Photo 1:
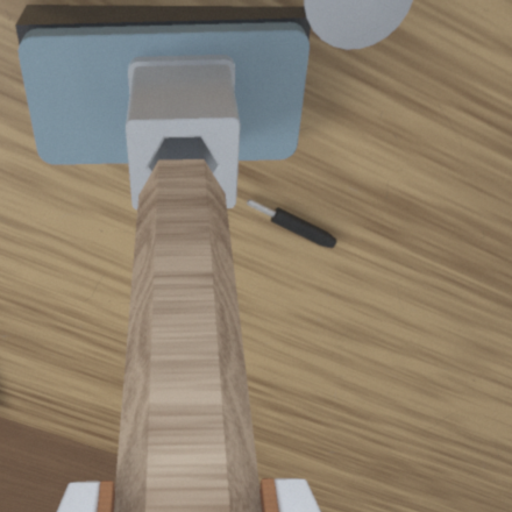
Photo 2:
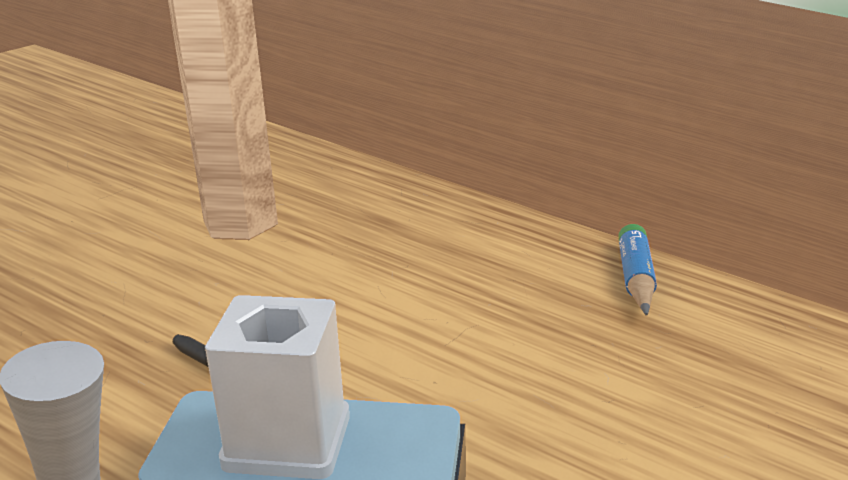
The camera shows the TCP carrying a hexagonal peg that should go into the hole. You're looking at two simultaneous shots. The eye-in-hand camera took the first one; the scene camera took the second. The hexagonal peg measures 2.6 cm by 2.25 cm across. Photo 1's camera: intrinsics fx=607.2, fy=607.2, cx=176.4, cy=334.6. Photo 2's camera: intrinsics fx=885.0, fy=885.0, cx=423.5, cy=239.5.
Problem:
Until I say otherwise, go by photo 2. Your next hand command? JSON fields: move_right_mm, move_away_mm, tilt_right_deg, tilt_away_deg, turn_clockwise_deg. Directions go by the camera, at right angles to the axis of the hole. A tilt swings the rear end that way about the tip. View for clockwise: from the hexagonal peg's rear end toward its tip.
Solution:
{"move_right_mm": 6.4, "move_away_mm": 19.6, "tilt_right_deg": 0, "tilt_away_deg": 0, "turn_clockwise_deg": 0}
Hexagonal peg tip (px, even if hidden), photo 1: (181, 192)
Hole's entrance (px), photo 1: (183, 167)
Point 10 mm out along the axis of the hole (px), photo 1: (183, 180)
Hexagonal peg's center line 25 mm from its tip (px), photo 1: (182, 240)
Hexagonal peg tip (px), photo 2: (241, 225)
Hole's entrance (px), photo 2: (272, 323)
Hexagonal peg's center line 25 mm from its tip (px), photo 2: (231, 157)
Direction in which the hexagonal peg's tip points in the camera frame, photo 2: [0.03, 0.88, 0.47]
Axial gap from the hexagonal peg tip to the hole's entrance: 53 mm
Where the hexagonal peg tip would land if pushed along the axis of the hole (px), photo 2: (259, 354)
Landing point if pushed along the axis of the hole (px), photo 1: (180, 115)
